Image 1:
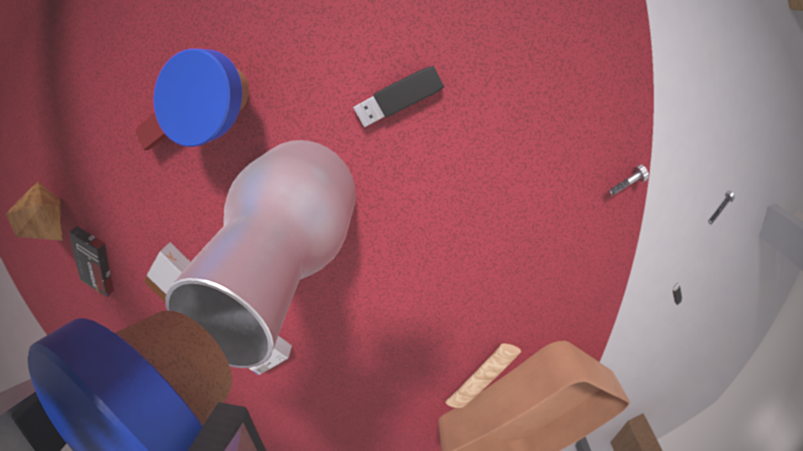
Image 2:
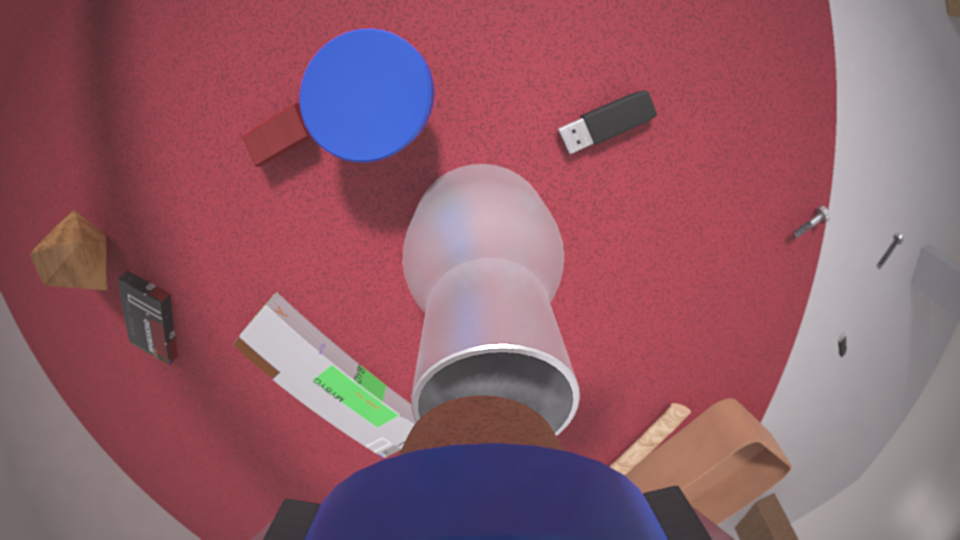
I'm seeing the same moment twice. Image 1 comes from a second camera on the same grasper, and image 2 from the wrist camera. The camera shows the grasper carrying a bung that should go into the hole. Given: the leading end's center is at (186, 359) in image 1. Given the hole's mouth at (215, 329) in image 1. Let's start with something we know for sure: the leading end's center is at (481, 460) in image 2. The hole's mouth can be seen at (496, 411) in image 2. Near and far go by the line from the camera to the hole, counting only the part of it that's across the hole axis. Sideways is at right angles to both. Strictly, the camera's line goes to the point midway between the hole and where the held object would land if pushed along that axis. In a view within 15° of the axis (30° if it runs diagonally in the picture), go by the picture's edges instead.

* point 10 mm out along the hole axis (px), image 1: (202, 353)
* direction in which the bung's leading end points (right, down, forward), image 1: [-0.01, -0.18, 0.98]
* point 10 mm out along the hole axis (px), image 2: (499, 447)
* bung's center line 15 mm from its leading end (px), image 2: (483, 517)
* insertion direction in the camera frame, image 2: [-0.03, -0.45, 0.89]
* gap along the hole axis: 13 mm
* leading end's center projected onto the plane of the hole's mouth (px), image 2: (479, 409)
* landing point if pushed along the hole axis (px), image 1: (205, 326)

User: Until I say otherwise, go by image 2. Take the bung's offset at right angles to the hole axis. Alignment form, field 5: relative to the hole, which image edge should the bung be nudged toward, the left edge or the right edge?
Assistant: Right edge

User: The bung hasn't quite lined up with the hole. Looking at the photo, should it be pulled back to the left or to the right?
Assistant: It should be pulled back to the right.

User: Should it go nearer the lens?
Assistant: No

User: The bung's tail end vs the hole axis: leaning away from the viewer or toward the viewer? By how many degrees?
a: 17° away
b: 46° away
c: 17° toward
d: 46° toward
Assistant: c
